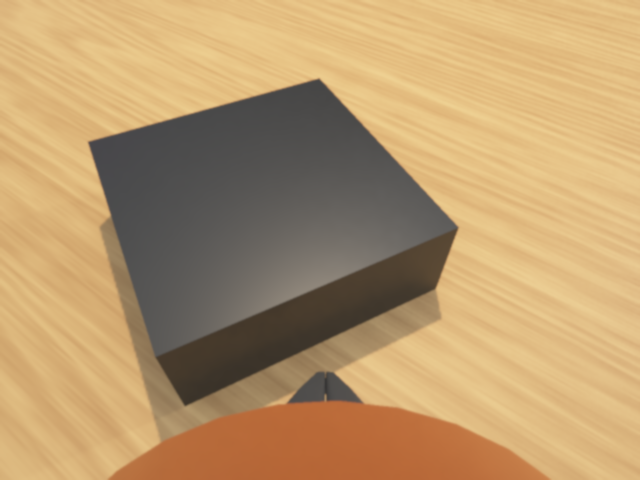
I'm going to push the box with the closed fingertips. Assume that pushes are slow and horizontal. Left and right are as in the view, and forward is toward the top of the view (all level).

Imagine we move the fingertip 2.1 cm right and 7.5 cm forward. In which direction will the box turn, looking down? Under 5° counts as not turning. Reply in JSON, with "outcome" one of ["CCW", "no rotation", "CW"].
{"outcome": "CCW"}

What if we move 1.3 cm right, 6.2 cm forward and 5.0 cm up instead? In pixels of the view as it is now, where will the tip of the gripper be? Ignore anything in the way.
(364, 150)
